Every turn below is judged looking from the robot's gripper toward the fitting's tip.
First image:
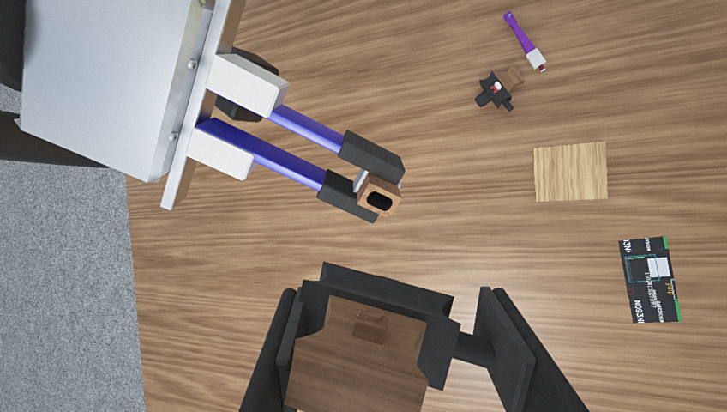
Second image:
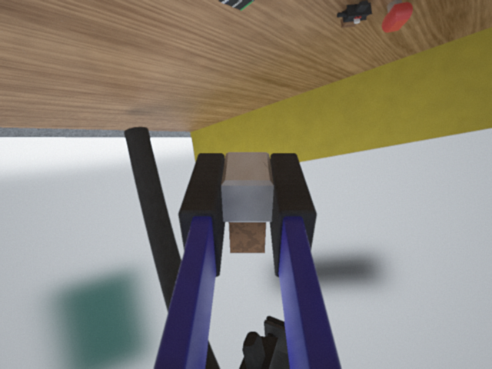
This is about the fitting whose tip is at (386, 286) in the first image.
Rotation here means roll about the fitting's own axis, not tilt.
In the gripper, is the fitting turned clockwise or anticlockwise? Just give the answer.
clockwise
